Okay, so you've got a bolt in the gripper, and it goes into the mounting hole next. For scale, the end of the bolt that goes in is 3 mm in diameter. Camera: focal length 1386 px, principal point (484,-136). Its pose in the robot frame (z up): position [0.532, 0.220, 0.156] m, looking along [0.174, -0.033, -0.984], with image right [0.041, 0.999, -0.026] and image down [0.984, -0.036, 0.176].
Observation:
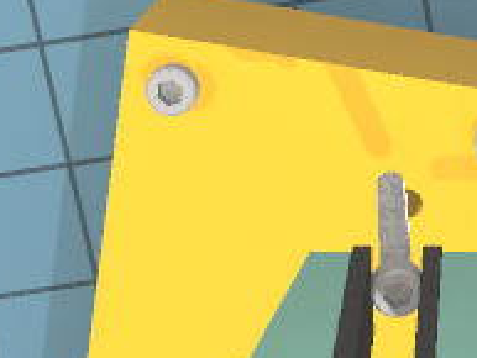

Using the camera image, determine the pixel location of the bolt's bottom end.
(390,183)
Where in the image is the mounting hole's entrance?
(407,203)
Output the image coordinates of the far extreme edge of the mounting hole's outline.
(404,217)
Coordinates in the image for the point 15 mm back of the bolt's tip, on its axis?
(395,252)
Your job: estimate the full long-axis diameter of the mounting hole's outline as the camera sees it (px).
31
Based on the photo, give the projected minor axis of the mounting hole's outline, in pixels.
29
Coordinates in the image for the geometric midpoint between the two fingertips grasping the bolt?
(398,289)
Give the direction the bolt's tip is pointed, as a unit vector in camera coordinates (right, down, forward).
[-0.09, -0.20, 0.98]
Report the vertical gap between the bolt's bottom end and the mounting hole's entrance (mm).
4
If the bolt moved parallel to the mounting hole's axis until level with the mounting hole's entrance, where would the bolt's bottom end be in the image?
(393,169)
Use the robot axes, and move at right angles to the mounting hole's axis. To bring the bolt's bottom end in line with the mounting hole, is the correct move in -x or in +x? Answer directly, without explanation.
+x
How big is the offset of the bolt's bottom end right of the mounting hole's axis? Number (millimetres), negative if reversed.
-2
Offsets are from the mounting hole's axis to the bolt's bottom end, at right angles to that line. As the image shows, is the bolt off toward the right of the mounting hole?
No
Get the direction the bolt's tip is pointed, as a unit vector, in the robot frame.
[-0.03, -0.12, -0.99]
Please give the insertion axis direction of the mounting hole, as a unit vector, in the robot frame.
[0.00, 0.00, -1.00]
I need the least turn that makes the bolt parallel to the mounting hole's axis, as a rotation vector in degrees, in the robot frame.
[7, -2, 0]
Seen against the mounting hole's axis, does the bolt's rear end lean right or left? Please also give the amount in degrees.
7° right
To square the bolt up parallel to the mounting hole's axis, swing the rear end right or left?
left
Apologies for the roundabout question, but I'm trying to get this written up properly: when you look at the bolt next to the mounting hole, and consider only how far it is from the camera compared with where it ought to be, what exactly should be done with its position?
Move it farther from the camera
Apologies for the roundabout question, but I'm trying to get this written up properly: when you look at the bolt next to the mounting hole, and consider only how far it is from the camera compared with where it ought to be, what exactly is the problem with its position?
It's too close to the camera
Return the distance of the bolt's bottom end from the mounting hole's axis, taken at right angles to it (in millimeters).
4
